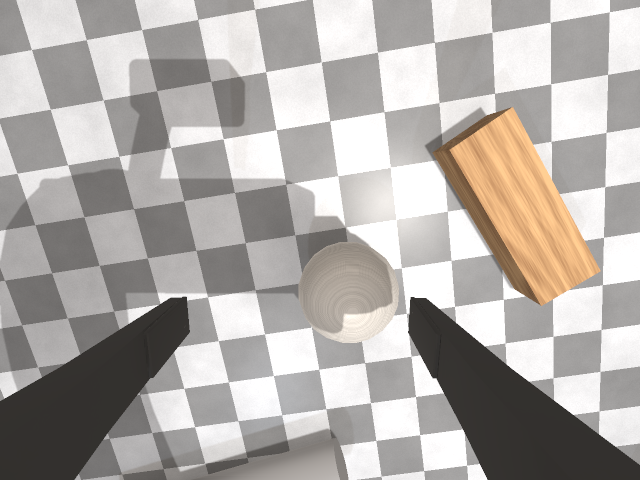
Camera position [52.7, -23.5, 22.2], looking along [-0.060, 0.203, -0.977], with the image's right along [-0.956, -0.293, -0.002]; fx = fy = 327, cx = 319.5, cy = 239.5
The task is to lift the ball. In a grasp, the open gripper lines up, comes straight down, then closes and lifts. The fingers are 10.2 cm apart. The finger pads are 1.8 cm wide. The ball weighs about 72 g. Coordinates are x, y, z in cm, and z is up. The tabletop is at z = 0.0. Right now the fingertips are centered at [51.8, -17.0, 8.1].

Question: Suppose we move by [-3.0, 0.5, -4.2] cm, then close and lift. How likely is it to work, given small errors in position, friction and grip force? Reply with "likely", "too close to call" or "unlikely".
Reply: too close to call

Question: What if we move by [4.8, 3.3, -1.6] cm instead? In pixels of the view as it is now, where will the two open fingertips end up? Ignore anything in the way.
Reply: [97, 331] and [292, 332]

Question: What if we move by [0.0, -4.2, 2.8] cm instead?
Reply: [182, 243] and [470, 244]

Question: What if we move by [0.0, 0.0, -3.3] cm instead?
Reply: [211, 289] and [393, 289]

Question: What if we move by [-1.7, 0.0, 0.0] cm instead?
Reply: [224, 324] and [443, 324]
